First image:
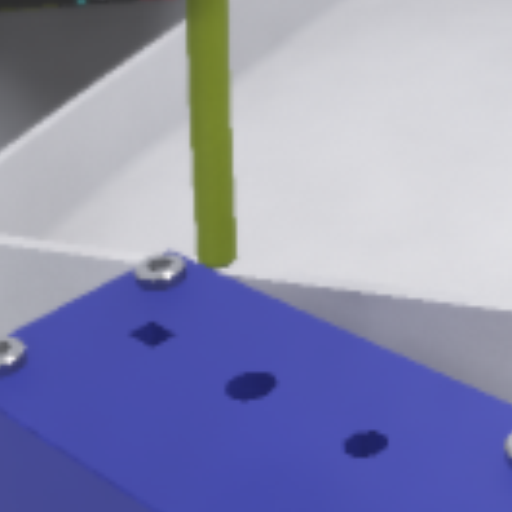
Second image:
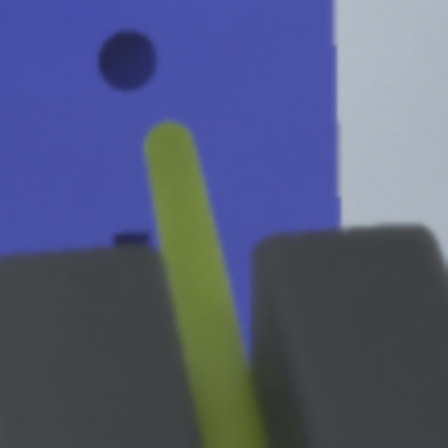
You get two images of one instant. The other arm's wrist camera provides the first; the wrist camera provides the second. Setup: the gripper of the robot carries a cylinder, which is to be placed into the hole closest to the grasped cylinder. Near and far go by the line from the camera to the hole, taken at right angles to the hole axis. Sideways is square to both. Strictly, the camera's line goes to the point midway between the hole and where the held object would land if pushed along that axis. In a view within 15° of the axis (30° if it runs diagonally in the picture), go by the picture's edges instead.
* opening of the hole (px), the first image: [250, 385]
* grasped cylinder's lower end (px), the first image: [217, 263]
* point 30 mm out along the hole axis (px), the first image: [202, 126]
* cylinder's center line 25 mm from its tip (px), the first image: [207, 24]
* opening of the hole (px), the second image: [127, 60]
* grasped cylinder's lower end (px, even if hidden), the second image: [168, 143]
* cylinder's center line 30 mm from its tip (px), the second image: [215, 367]
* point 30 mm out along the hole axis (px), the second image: [217, 220]
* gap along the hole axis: 14 mm
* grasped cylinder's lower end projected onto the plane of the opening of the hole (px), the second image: [130, 75]
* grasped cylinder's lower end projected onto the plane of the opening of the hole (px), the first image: [241, 383]

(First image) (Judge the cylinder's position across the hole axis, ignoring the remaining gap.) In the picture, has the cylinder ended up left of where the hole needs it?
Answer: Yes

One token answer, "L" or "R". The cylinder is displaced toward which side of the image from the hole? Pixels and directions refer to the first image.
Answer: L

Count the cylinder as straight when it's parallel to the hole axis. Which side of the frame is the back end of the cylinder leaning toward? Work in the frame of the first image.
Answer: Right

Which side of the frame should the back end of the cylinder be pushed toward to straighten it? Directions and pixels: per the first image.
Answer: Left

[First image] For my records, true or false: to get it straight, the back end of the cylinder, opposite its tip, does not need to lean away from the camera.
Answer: True

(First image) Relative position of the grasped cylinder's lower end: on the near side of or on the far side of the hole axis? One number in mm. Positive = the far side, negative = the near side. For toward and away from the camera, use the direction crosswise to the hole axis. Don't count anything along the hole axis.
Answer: 1
